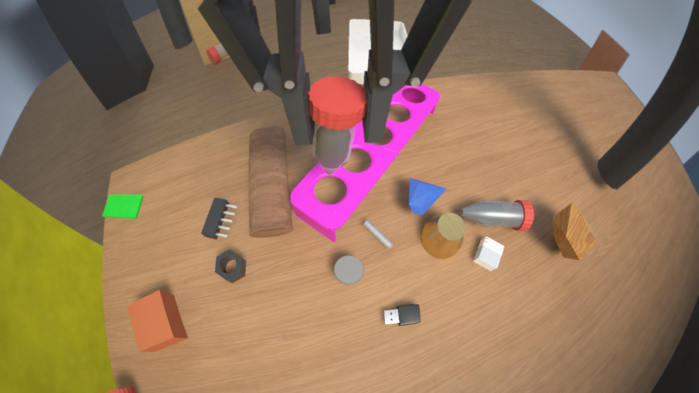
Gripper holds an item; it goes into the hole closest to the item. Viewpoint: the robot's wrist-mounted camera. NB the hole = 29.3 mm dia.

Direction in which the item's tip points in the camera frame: [-0.11, 0.45, 0.88]
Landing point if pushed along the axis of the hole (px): (331, 191)
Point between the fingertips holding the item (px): (338, 129)

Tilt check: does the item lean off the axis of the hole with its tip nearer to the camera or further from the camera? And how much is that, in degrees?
1° further
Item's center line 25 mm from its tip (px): (331, 151)

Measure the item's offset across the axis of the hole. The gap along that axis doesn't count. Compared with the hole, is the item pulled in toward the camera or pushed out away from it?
Pulled in
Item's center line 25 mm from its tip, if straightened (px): (327, 151)
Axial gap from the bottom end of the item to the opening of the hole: 32.3 mm
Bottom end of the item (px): (329, 171)
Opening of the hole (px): (330, 188)
